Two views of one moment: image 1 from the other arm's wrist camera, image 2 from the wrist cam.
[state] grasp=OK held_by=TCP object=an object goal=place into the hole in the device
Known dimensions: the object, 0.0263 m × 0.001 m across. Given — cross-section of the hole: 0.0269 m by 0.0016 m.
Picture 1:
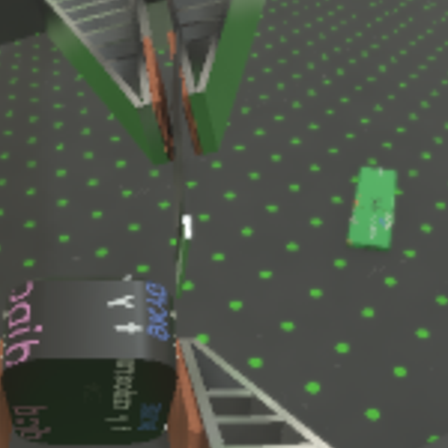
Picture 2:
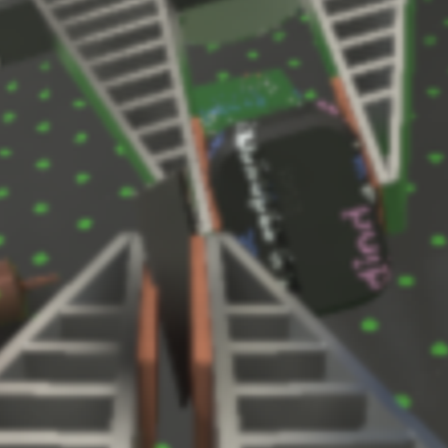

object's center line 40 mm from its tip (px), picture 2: [169, 288]
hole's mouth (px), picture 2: [276, 227]
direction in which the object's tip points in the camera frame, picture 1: [-0.03, 0.92, -0.39]
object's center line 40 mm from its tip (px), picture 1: [176, 103]
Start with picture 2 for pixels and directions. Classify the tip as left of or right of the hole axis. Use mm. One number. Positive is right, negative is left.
-14
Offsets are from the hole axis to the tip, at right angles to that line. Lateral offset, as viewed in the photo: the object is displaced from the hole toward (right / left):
Left
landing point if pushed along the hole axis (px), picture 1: [186, 314]
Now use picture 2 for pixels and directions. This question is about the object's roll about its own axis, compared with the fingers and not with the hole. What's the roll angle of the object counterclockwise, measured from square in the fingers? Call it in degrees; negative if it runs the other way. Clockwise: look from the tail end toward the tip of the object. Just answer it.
13
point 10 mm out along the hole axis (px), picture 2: [280, 243]
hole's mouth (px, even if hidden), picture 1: [113, 324]
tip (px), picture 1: [182, 270]
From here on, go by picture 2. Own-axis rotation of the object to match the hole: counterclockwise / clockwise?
counterclockwise
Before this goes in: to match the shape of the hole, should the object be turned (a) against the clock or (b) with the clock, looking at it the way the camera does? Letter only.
a
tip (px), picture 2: [199, 243]
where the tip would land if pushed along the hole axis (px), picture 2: [201, 228]
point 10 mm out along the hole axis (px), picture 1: [112, 279]
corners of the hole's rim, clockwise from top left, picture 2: [252, 157], [260, 154], [300, 294], [291, 296]
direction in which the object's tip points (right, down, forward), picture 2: [0.09, -0.10, 0.99]
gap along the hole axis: 10 mm
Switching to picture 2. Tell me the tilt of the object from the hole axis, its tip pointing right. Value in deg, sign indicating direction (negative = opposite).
4
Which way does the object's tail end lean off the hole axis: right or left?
left
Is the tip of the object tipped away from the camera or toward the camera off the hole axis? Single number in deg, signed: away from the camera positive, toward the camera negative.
8
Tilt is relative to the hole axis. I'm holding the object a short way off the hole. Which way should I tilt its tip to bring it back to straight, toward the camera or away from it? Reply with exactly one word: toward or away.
toward
